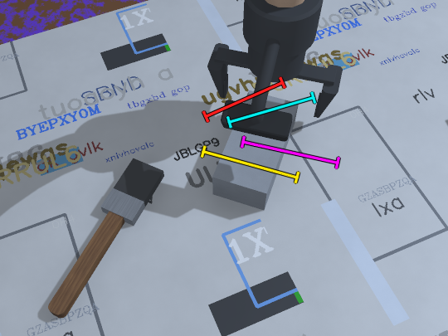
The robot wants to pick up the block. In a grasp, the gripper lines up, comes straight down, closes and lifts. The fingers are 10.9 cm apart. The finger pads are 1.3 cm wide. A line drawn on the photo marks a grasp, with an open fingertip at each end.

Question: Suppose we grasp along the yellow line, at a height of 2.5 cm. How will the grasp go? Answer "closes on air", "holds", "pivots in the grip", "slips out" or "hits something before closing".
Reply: holds
